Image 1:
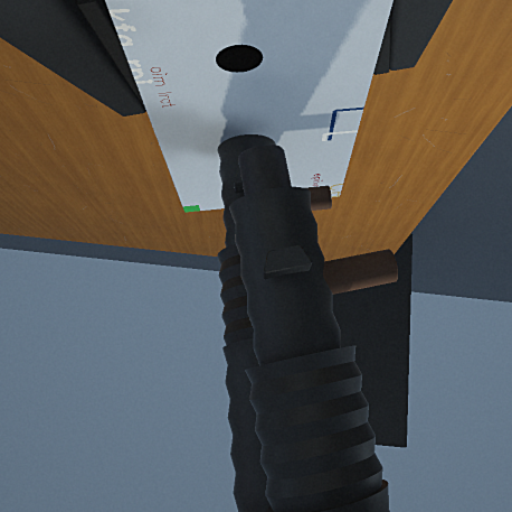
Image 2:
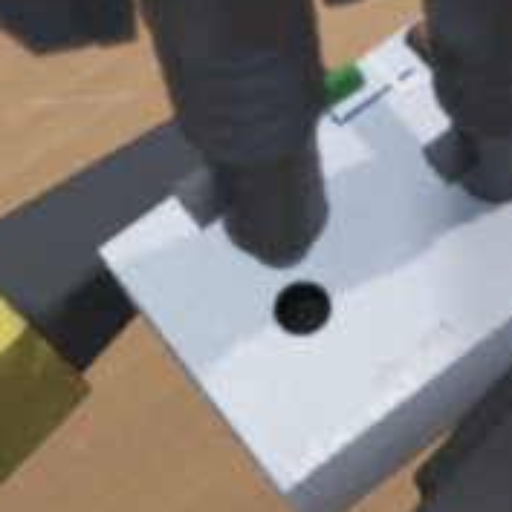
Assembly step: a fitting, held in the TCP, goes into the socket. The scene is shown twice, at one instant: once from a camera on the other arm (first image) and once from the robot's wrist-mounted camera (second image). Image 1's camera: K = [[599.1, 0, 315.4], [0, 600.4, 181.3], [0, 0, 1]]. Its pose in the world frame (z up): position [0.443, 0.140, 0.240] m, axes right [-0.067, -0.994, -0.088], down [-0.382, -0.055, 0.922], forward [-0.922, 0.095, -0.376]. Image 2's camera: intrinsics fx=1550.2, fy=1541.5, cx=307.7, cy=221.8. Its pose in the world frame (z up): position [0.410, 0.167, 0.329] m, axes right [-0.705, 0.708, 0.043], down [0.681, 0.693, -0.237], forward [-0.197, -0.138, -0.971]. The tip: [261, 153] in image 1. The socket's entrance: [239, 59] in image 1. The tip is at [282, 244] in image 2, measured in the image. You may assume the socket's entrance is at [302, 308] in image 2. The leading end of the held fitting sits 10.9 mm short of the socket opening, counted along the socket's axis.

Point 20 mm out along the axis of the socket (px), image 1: [257, 240]
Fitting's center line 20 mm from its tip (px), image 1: [301, 360]
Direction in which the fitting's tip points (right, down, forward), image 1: [-0.21, -0.93, 0.29]
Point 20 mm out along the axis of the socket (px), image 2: [268, 212]
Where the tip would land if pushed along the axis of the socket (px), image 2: [299, 293]
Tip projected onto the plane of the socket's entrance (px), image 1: [250, 61]
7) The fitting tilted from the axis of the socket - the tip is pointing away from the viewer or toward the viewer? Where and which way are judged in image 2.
Toward
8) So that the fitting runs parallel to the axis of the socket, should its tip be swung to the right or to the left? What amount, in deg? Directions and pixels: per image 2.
3 degrees right
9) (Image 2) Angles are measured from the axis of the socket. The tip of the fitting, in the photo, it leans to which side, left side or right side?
left
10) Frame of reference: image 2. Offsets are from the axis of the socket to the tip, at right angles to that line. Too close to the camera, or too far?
Too far.
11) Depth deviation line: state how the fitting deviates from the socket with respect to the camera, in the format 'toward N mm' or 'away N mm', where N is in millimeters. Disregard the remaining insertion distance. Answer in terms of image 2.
away 1 mm
